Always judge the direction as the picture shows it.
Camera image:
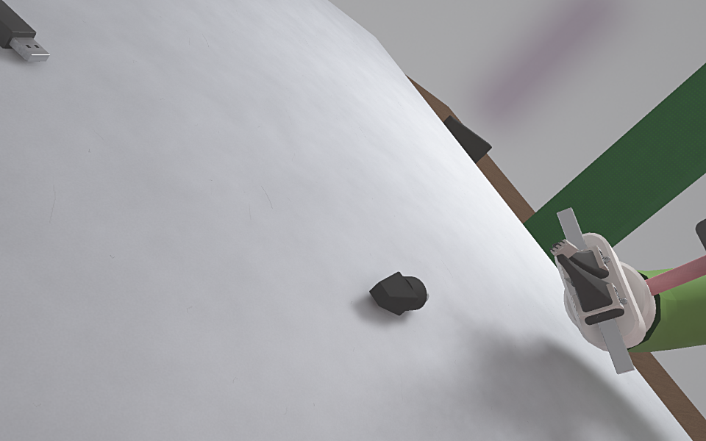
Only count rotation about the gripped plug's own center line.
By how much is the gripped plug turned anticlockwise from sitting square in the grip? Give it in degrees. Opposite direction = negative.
+19
